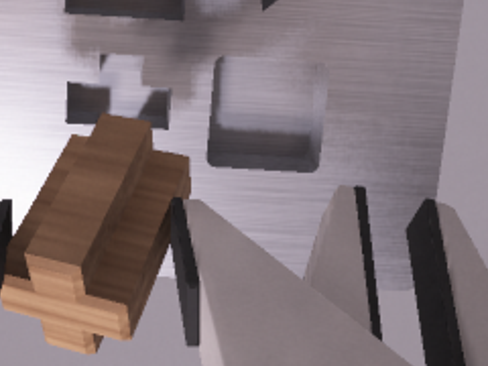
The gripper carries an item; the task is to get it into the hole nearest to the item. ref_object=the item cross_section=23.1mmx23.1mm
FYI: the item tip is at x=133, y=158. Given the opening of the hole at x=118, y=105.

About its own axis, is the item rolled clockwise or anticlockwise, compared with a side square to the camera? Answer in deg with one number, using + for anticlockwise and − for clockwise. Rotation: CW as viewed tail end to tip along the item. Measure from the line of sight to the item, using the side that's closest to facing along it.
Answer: 22.4
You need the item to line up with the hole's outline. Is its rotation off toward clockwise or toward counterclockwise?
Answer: It's off toward counterclockwise.
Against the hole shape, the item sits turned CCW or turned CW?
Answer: CCW
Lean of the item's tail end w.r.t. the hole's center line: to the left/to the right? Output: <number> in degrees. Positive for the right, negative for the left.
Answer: -19.8
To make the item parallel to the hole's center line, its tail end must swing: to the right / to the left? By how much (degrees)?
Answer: 19.8° right
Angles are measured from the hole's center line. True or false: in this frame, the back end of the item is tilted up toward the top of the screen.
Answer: False
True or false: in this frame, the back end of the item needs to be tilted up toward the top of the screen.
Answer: True
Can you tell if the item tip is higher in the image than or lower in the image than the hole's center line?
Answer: lower
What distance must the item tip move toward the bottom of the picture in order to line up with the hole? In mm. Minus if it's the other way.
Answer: -3
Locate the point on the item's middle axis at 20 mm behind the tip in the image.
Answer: x=95, y=237
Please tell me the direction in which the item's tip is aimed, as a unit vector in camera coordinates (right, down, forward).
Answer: [0.34, -0.62, 0.71]
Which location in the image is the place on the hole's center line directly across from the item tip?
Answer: x=116, y=145
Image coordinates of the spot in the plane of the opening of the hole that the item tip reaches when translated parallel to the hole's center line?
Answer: x=132, y=116
